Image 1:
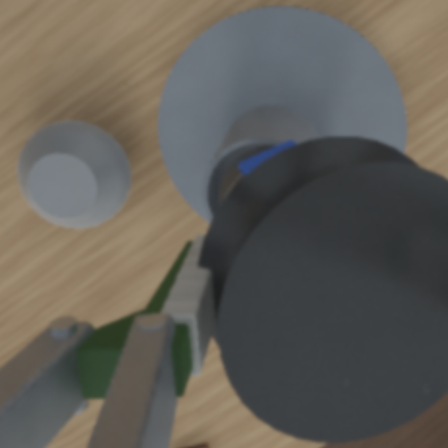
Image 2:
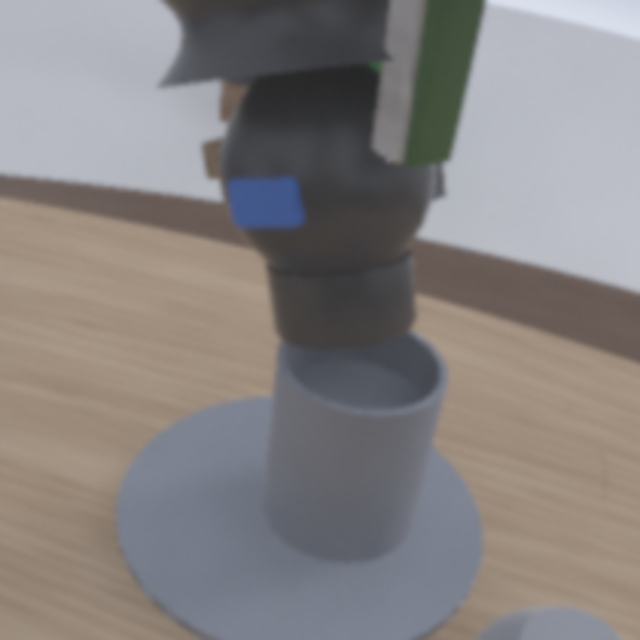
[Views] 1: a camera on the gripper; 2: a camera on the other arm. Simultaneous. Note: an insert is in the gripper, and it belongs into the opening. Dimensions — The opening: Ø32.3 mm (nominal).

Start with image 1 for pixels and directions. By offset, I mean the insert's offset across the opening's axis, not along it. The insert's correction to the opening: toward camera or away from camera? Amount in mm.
Away from camera, 4.5 mm.
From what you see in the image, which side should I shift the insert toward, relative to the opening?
The left
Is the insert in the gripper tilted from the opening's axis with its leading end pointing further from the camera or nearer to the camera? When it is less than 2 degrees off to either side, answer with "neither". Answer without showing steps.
Further
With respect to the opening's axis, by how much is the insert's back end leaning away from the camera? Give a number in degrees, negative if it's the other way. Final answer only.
-6
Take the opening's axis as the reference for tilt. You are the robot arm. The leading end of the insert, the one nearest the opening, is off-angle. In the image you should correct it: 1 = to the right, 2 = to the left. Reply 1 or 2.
1
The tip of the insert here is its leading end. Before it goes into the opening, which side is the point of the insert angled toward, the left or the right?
It's angled toward the left.
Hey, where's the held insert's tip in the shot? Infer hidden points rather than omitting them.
[266, 192]
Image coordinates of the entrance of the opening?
[262, 196]
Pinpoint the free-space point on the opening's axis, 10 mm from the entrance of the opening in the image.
[258, 208]
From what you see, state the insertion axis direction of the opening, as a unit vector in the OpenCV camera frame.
[0.01, -0.28, 0.96]
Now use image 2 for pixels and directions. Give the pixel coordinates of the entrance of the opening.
[363, 361]
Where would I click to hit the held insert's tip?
[346, 327]
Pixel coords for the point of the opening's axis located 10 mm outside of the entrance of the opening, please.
[369, 320]
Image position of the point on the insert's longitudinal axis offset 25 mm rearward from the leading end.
[331, 204]
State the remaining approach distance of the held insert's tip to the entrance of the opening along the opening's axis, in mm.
8.1 mm
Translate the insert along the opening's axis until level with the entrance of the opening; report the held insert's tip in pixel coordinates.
[341, 360]
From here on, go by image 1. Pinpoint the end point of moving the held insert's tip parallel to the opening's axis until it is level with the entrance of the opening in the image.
[268, 182]
